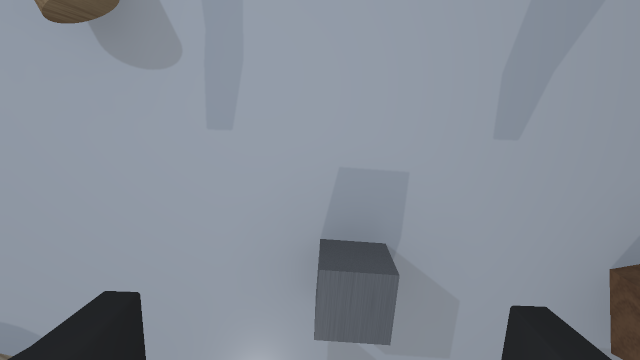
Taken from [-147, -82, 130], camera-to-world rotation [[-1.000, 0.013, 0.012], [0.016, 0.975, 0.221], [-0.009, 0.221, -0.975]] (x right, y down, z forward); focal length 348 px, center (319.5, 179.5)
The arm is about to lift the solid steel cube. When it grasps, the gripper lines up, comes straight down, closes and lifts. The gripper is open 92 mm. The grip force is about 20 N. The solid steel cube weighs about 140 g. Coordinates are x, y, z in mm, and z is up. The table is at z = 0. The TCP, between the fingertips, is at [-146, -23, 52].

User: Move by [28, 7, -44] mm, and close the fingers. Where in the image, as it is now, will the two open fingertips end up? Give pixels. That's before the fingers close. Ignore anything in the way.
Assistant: [131, 274] and [370, 282]

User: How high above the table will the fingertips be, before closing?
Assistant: 8 mm

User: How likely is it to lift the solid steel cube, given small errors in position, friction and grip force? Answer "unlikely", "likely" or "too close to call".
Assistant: unlikely
